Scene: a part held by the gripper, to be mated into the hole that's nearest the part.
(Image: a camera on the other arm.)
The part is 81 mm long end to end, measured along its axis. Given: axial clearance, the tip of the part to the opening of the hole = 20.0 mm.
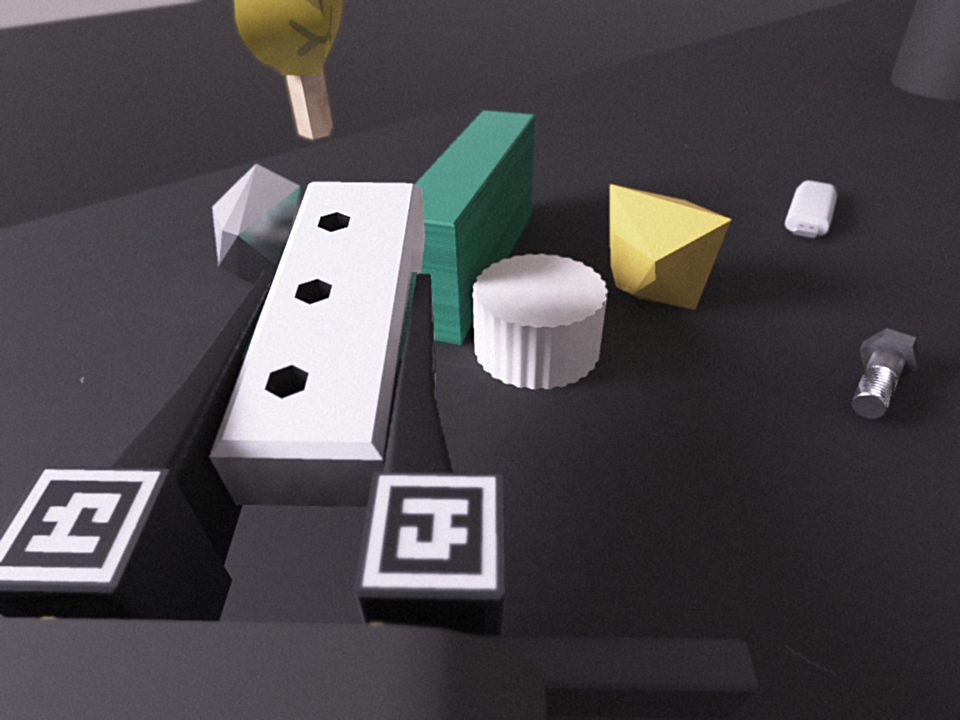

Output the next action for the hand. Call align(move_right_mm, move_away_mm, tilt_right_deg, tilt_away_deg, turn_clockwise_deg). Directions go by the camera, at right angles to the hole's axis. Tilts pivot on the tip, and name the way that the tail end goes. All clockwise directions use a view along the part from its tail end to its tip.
align(0.0, 0.0, 0, 0, 0)
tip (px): (316, 131)
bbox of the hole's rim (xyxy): [317, 212, 350, 231]
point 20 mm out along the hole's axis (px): (316, 131)
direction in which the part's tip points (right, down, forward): [-0.01, 0.68, 0.74]
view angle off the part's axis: 63°
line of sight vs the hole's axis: 56°
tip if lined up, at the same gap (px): (316, 131)
